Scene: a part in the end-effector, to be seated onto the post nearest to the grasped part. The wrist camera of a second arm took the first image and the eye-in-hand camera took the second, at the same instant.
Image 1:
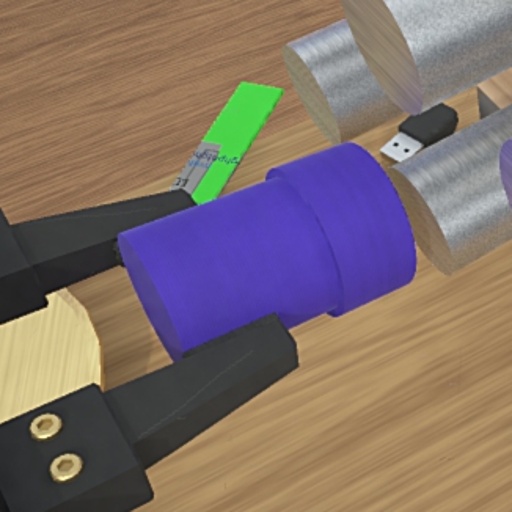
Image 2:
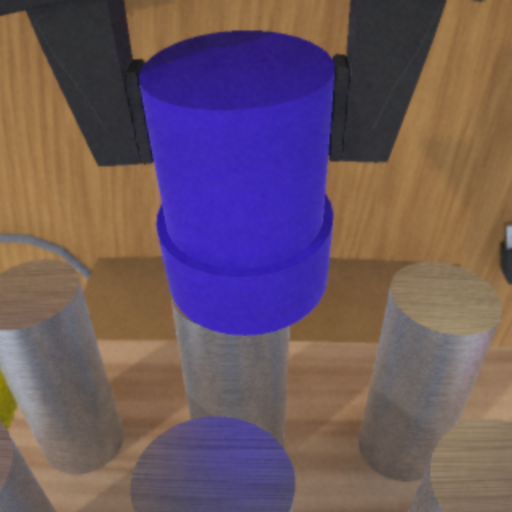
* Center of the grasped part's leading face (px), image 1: (375, 214)
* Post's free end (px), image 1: (419, 222)
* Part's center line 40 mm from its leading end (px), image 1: (171, 298)
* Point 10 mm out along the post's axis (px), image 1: (376, 246)
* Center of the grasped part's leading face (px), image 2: (248, 273)
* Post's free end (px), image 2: (230, 289)
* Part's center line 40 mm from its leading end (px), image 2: (237, 83)
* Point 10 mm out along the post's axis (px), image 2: (229, 248)
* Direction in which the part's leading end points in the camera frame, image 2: [0.00, 0.52, 0.85]
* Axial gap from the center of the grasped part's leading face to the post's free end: 7.1 mm
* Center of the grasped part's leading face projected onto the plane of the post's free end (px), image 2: (248, 301)
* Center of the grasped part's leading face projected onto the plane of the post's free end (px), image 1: (406, 198)
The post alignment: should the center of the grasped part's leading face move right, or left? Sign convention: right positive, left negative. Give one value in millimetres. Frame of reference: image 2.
-3.5
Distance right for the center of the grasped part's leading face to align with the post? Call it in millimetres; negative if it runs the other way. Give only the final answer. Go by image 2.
-3.5
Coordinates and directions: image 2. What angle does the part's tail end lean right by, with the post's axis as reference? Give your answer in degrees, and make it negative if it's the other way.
-2
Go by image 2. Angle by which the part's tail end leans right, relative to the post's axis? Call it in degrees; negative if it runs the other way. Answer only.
-2
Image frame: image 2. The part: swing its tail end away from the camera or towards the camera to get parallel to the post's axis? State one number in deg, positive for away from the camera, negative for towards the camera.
10
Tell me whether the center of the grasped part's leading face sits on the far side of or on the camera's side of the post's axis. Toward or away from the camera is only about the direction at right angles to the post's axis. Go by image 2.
Camera's side
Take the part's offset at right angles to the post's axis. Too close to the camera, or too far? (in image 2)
Too close.
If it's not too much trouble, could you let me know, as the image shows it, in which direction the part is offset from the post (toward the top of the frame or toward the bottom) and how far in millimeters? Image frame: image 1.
Toward the top of the frame, 5.5 mm
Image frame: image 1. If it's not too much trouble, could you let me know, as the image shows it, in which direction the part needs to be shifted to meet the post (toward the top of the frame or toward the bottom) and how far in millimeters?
Toward the bottom of the frame, 5.5 mm
